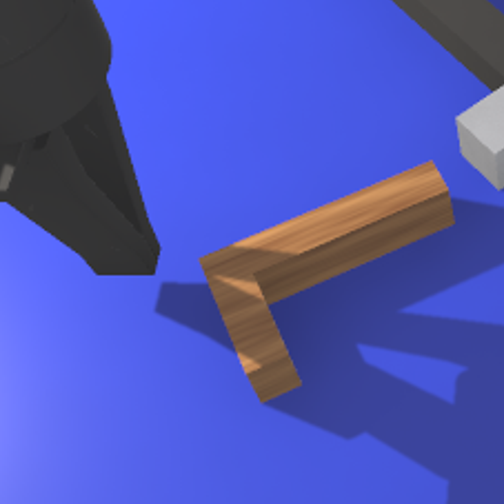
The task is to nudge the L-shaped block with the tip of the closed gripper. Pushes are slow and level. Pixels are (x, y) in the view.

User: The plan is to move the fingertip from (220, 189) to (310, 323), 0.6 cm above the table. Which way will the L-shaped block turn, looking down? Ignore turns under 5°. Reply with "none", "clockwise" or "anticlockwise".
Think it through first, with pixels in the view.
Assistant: In the view, it goes mostly down.
The center of mass is at (310, 267). Projected to the push's height, it's at (313, 275).
The push's line passes left of the center of mass.
Pushing down, left of the center of mass, turns it counterclockwise.
Answer: anticlockwise
